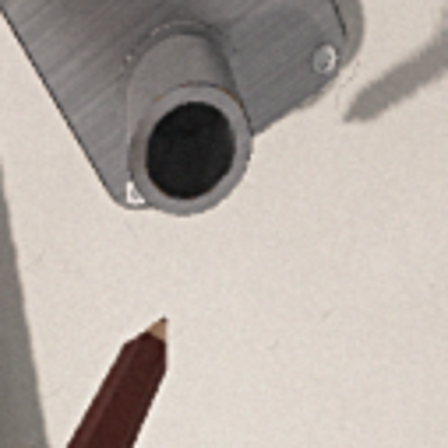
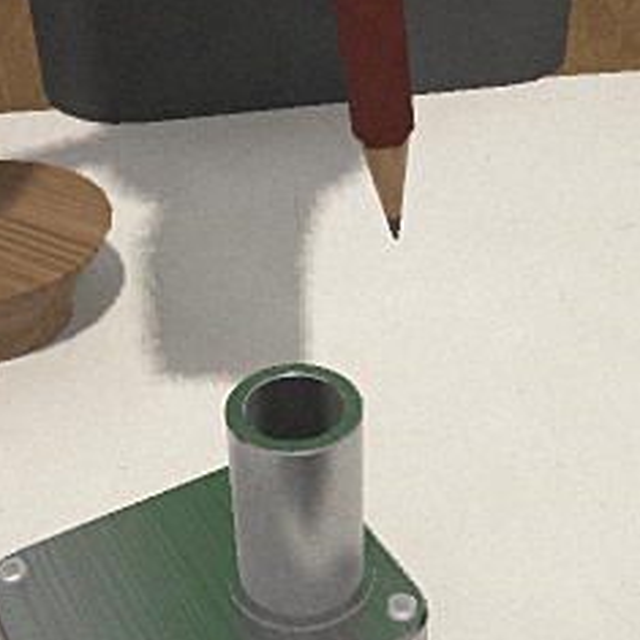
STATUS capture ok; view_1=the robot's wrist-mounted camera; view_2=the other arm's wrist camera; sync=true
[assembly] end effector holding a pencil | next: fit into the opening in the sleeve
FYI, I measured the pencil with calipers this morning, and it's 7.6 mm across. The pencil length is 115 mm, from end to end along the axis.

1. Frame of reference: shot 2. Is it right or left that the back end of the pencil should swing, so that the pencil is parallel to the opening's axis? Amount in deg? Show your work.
Leading end at [395, 237]
30 mm back along its center line: [374, 47]
If it were straight, that would be at [400, 20]
The difference has a component of 28.5 px left
At about 8.75 px/mm, that's 28.5 / 8.75 = 3.3 mm
Its back end leans asin(3.3 / 30) = 6° that way, so its leading end points right
Answer: right, 6°
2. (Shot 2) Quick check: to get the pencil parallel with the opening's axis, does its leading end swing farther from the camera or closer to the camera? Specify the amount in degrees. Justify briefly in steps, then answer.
If it were straight, the pencil would be seen about 57° from end-on
It's seen about 46° from end-on
Its back end leans 57 - 46 = 11° closer to the camera, so its leading end points farther from the camera
Answer: closer, 11°
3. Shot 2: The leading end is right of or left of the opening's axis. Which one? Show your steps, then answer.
Leading end at [395, 237], opening at [294, 405]
Gap along the axis ≈ 33.9 mm
Pushed straight in, it lands at [391, 428]
Its miss has a component of 97.0 px right
Scale that way ≈ 6.64 px/mm
Offset = 97.0 / 6.64 = 14.6 mm
Answer: right
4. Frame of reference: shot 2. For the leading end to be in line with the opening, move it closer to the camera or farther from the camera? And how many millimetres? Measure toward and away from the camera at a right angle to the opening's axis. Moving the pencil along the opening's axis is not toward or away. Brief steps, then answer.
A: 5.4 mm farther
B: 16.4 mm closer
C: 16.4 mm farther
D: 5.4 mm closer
Shot 2: leading end at [395, 237], opening at [294, 405]
Shot 1: leading end at [164, 318], opening at [189, 152]
Let g be the gap along the axis, d the offset away from shot 2's camera, and s the offset to the right in shot 2
s ≈ 14.6 mm
In shot 2 it looks 21.5 mm out along the axis: 0.75 g + 0.66 d - 0.04 s = 21.5
In shot 1 it looks -8.6 mm across the axis (right is positive): 0.97 d - 0.23 s = -8.6
Solving: g = 34.2 mm, d = -5.4 mm
Answer: A
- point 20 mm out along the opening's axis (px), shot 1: [196, 190]
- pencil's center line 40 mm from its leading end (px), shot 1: [117, 413]
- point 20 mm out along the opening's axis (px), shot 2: [289, 300]
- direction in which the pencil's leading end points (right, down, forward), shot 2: [0.09, 0.66, 0.74]
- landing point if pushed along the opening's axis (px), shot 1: [157, 242]
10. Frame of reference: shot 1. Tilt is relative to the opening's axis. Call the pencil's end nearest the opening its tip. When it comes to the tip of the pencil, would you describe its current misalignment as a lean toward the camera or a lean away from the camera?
Away
